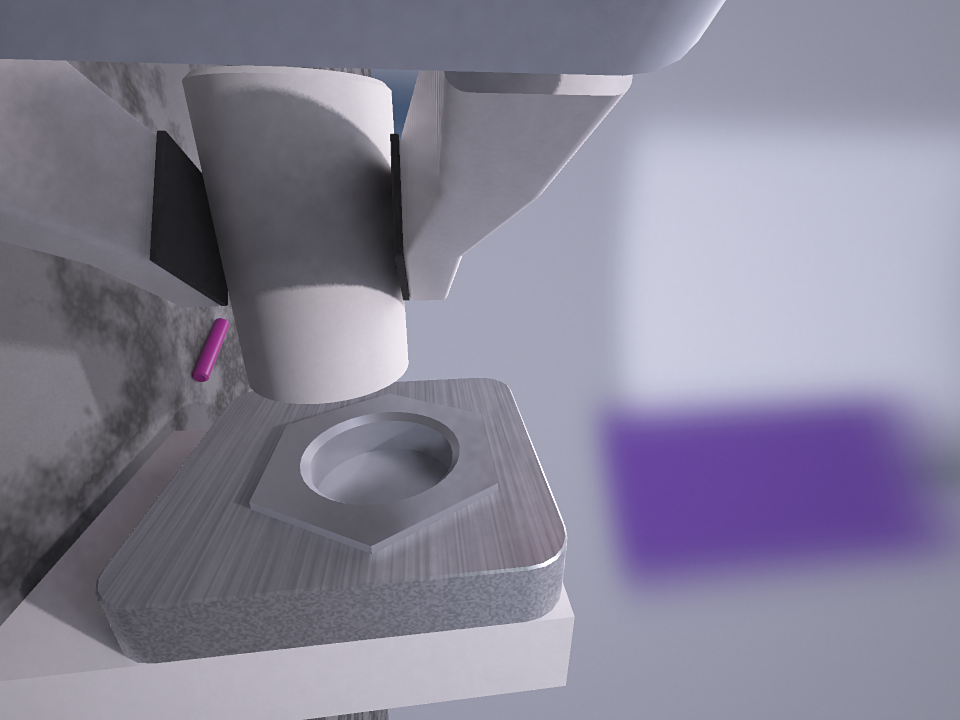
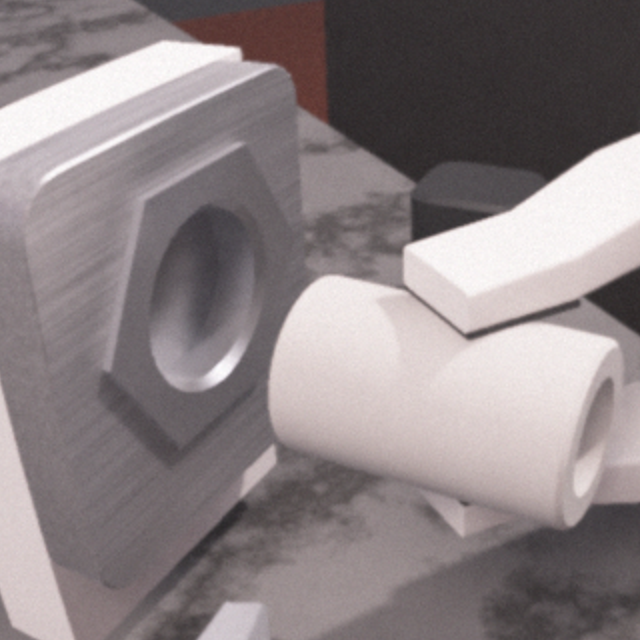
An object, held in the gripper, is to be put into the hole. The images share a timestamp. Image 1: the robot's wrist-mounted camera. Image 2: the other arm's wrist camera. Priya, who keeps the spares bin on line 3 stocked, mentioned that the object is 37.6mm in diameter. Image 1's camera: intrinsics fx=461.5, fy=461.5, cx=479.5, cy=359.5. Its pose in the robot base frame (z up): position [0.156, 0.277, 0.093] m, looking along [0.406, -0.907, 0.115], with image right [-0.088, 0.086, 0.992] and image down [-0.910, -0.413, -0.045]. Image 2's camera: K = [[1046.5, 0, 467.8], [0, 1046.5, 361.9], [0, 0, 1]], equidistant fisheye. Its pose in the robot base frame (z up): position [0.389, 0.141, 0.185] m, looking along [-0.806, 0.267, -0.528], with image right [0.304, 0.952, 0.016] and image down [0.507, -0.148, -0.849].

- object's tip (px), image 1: (331, 366)
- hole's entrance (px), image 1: (382, 451)
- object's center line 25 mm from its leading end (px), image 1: (318, 266)
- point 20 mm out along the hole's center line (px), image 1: (376, 386)
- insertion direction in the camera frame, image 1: [-0.01, 0.91, 0.40]
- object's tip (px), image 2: (318, 363)
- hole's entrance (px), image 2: (211, 296)
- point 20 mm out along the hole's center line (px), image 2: (288, 315)
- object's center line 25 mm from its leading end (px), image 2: (424, 392)
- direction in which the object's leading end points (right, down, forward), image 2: [-0.91, -0.23, 0.34]
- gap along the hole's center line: 26.2 mm
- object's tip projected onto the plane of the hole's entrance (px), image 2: (217, 336)
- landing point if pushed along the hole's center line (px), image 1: (343, 454)

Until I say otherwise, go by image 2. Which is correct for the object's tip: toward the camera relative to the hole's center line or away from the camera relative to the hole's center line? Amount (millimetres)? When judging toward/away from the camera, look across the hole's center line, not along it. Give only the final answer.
away, 6.3 mm

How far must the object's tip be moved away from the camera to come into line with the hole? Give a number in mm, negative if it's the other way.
-6.3
